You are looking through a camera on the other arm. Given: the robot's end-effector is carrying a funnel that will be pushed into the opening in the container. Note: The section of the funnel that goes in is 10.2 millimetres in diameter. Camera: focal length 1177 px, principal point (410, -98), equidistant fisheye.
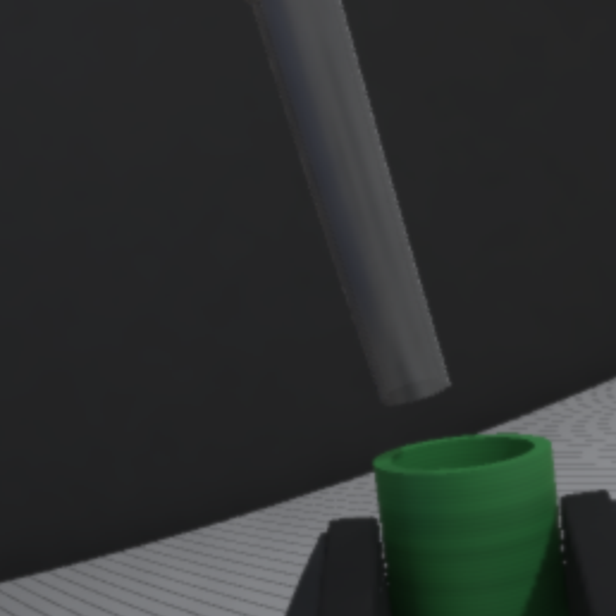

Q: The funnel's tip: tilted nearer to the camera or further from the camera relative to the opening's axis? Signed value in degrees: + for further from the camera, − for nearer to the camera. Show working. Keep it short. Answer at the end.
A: If it were straight, the funnel would be seen about 81° from end-on
It's seen about 79° from end-on
Its back end leans 81 - 79 = 2° nearer to the camera, so its tip points further from the camera
=> 2
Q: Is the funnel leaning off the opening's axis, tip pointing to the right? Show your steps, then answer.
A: Tip at (415, 393)
30 mm back along its center line: (340, 149)
If it were straight, that would be at (388, 140)
The difference has a component of 48.6 px to the left
At about 8.6 px/mm, that's 48.6 / 8.6 = 5.7 mm
Its back end leans asin(5.7 / 30) = 11° that way, so its tip points to the right
=> Yes
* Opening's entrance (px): (462, 452)
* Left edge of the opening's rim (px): (390, 460)
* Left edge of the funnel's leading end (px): (382, 403)
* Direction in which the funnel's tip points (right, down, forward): [0.29, 0.93, -0.21]
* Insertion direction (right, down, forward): [0.11, 0.96, -0.26]
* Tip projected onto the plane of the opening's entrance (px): (423, 459)
